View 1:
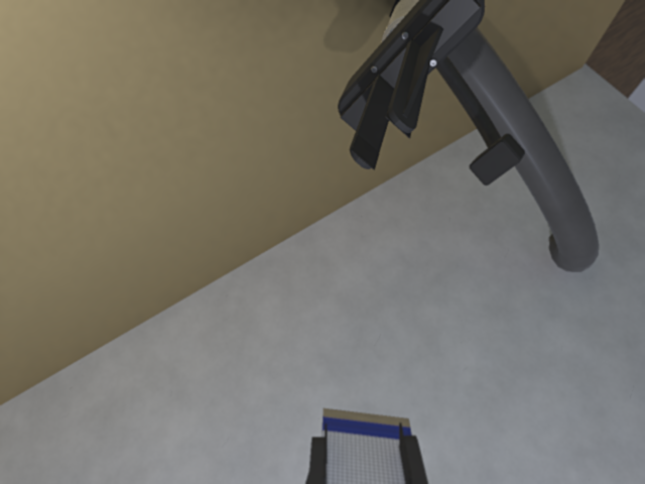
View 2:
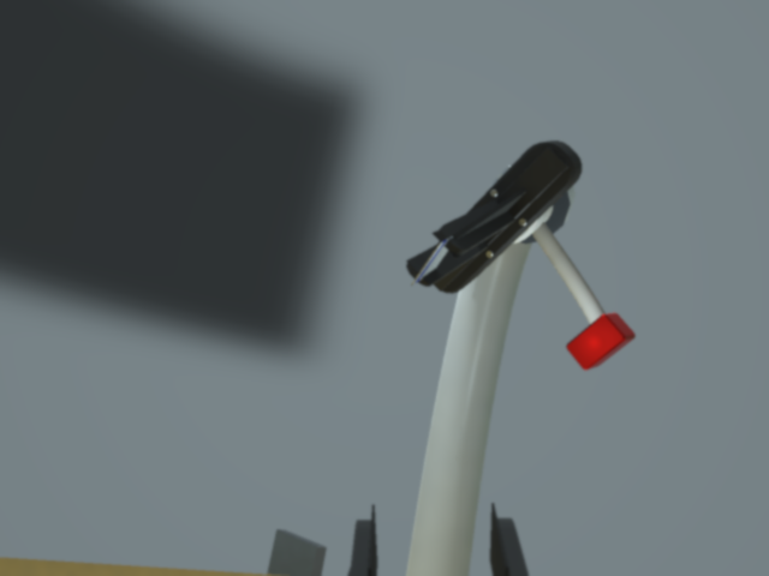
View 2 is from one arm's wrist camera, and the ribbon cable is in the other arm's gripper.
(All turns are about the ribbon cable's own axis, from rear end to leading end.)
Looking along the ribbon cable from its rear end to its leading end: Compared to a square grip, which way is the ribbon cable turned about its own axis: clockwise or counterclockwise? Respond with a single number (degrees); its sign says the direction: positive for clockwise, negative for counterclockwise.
9

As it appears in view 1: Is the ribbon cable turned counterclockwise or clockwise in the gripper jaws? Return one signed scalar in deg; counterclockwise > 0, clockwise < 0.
-9

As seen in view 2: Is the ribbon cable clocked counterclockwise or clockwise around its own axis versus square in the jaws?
Counterclockwise

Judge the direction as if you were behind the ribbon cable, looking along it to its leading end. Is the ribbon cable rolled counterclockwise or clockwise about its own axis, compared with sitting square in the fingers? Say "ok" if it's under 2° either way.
Clockwise
